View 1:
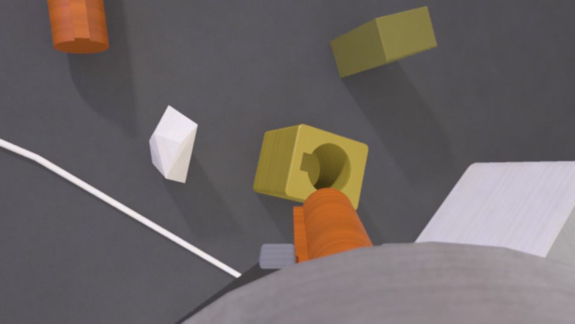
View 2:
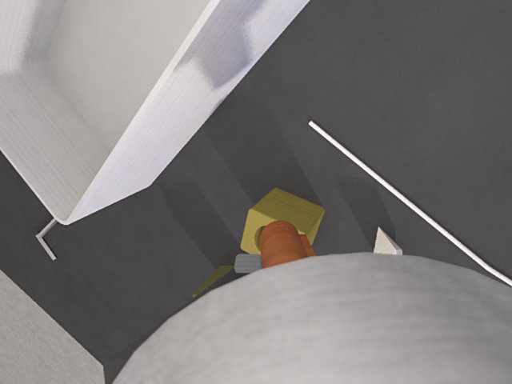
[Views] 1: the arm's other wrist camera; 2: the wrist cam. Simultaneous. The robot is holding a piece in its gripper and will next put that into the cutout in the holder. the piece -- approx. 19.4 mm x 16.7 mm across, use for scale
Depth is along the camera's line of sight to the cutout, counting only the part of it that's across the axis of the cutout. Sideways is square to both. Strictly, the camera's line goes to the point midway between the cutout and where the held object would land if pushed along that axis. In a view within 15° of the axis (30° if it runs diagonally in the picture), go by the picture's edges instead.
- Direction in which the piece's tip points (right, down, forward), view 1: [0.00, -0.20, 0.98]
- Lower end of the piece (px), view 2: (279, 239)
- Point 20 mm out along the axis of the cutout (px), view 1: (362, 168)

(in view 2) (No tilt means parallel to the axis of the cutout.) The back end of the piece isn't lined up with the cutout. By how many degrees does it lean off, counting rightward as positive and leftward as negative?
+15°
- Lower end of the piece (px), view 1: (327, 213)
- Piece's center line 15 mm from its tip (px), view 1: (332, 229)
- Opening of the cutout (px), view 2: (271, 242)
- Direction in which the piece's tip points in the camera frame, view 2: [0.00, -0.20, 0.98]
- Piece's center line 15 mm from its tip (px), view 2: (282, 252)
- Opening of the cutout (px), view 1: (329, 168)
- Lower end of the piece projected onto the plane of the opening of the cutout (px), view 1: (303, 208)
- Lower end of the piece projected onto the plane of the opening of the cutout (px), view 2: (293, 222)

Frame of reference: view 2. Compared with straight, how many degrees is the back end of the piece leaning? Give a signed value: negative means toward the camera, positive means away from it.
-25°

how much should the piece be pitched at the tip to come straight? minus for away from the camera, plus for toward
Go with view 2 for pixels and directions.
+25°

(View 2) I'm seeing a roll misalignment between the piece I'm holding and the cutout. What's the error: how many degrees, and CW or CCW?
16° CCW

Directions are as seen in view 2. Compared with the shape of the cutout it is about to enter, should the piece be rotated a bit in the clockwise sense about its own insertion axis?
Yes
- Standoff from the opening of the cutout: 16 mm

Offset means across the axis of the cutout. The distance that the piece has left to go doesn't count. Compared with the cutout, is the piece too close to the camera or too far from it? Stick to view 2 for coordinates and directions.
Too close

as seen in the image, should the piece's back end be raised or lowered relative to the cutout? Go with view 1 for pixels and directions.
it should be raised.
